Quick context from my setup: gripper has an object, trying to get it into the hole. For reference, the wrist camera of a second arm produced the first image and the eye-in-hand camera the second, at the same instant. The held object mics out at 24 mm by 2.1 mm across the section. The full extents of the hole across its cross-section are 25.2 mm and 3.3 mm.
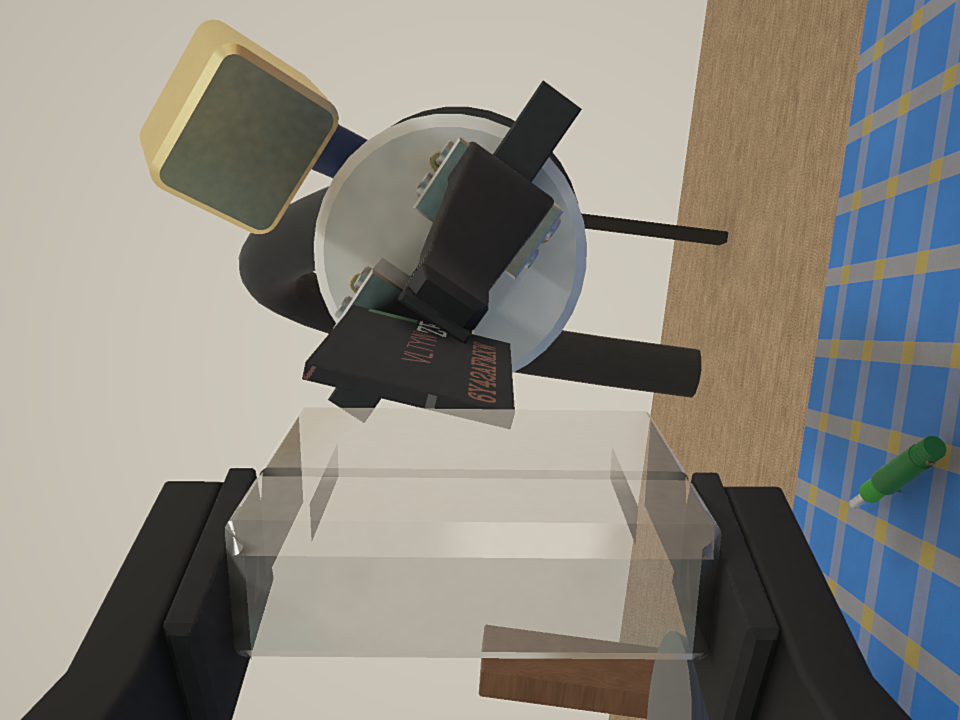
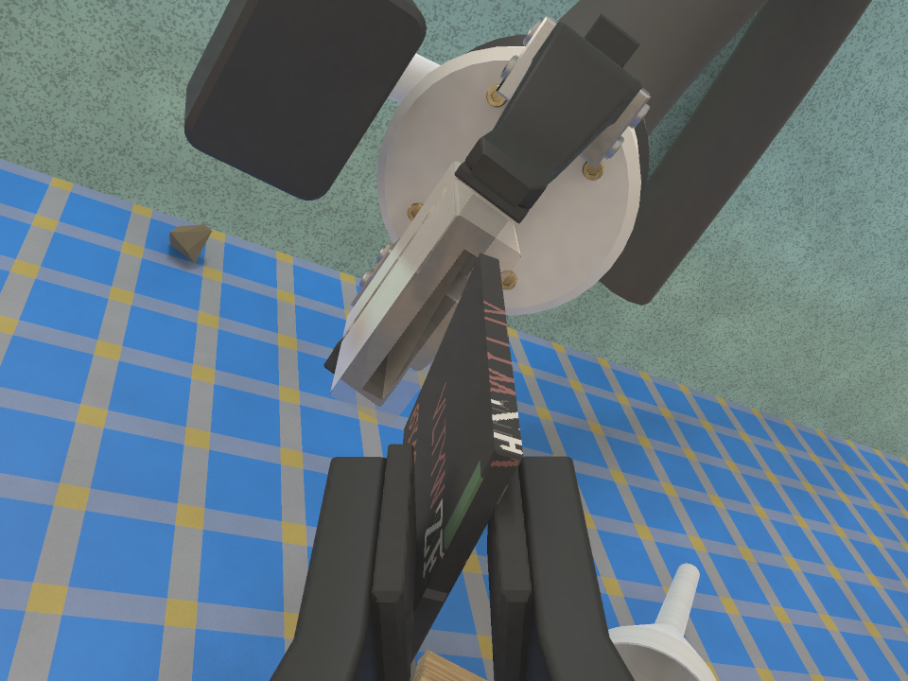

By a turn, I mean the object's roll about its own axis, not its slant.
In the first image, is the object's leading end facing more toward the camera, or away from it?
Toward
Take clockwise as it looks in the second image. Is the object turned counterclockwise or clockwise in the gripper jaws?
Clockwise
